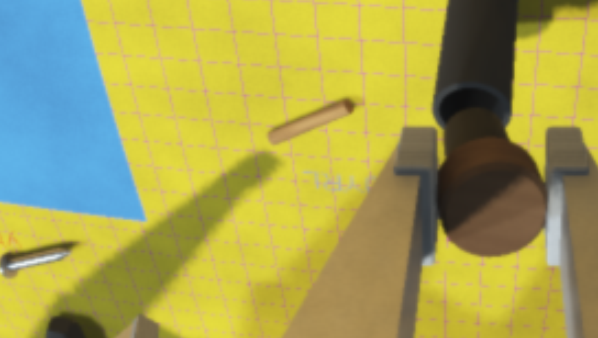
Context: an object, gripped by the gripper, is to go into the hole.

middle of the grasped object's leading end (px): (474, 136)
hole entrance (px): (471, 111)
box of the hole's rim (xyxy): [439, 87, 504, 135]
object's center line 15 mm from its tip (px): (484, 172)
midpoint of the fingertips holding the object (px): (491, 173)
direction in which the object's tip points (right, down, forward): [-0.13, -0.34, 0.93]
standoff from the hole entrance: 13 mm
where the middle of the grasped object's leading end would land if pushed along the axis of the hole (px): (478, 89)
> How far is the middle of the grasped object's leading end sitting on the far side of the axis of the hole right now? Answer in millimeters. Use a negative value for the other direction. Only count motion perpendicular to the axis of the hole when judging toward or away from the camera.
-7
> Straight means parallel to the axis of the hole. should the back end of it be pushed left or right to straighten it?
left
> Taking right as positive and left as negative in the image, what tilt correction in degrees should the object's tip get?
9°
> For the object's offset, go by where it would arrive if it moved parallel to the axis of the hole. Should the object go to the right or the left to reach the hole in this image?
The left
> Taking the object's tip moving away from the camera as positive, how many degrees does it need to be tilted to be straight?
-20°
